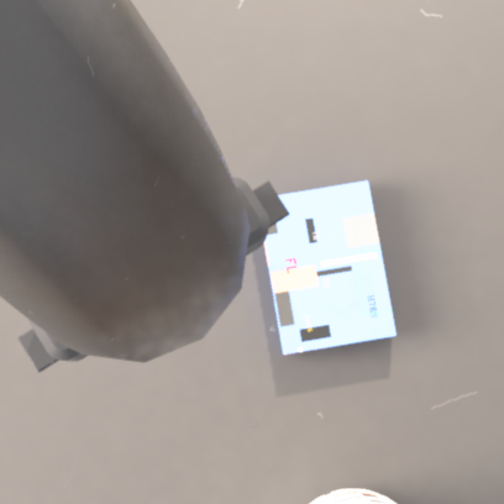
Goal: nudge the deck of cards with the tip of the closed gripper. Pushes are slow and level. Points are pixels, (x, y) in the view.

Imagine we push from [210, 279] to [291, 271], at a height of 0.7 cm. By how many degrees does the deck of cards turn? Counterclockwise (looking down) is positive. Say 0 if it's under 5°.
0
